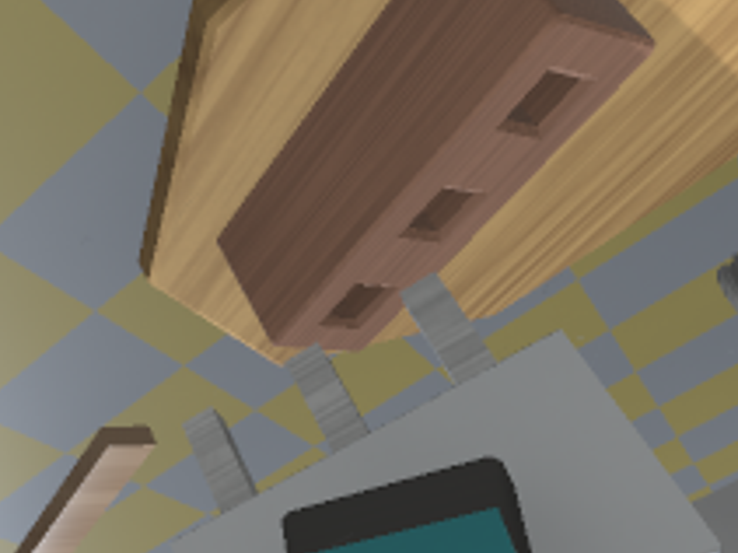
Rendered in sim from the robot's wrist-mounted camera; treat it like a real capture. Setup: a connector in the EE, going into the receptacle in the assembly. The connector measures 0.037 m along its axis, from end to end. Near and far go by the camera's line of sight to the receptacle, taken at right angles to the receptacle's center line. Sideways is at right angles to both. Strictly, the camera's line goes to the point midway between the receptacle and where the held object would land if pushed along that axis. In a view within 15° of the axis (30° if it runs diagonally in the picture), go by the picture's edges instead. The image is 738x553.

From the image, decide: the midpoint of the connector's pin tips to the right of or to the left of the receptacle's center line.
Left
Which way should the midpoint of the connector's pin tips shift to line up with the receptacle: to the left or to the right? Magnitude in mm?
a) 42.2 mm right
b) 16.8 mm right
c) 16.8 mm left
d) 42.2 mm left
b
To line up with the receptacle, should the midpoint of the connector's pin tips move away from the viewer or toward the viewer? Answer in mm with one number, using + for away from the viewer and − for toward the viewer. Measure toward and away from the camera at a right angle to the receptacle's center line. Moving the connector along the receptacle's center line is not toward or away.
-2.7
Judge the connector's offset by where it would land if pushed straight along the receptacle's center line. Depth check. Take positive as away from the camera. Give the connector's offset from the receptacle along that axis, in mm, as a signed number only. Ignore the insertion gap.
+2.7
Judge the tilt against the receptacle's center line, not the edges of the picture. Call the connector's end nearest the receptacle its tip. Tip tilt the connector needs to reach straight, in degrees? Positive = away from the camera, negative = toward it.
-5.5°
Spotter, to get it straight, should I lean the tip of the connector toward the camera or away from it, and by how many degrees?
Toward the camera, 5.5°
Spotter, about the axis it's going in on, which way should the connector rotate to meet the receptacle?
Counterclockwise
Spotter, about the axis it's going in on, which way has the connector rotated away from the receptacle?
Clockwise
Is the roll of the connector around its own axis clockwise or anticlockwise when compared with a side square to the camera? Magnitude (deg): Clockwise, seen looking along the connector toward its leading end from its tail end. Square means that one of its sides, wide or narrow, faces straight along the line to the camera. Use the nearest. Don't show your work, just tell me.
Anticlockwise, 3.4°
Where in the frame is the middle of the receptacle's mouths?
[442, 215]
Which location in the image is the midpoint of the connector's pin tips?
[306, 360]
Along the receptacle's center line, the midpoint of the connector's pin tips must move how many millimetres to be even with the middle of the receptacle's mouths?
4.2 mm
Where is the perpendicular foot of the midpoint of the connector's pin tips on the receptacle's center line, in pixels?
[464, 246]
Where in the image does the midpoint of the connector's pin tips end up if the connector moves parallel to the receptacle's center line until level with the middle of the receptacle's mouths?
[289, 329]
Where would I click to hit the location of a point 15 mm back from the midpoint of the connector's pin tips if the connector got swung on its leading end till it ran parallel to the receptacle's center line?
[372, 478]
